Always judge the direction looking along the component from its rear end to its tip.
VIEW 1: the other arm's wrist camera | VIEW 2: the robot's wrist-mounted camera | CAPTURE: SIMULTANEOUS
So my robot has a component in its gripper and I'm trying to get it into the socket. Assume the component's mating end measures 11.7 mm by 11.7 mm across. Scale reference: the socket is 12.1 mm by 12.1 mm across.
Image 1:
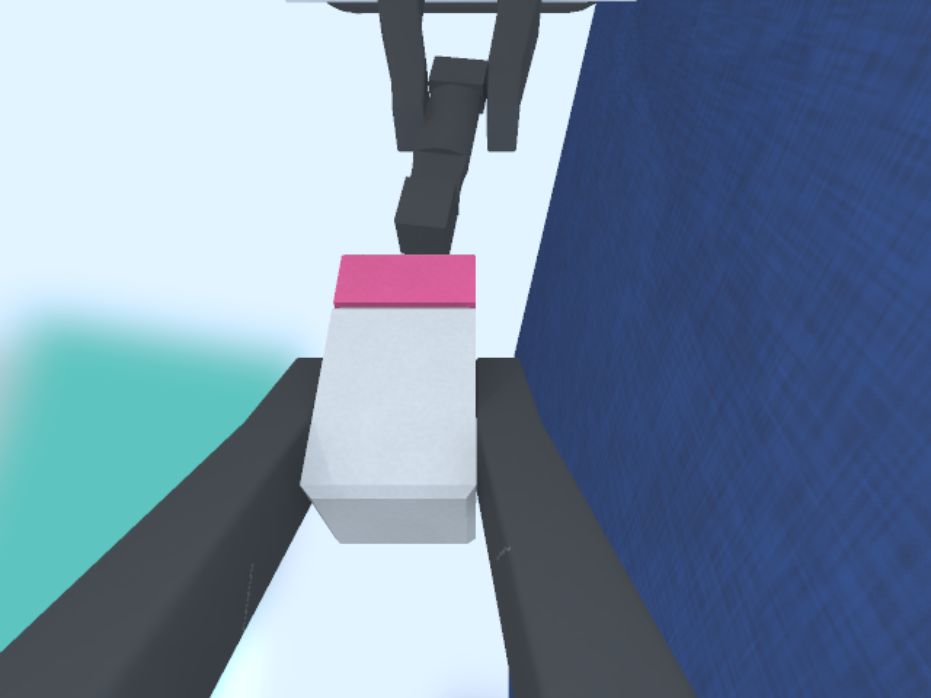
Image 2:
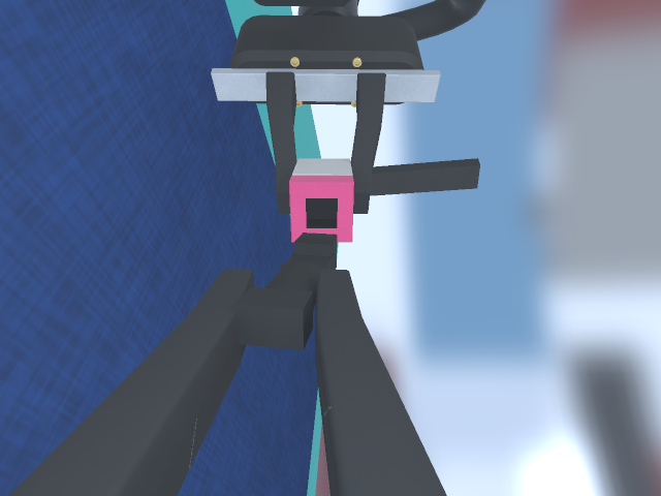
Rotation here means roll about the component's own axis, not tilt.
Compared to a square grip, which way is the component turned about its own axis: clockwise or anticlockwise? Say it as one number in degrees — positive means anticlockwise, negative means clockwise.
-0.6
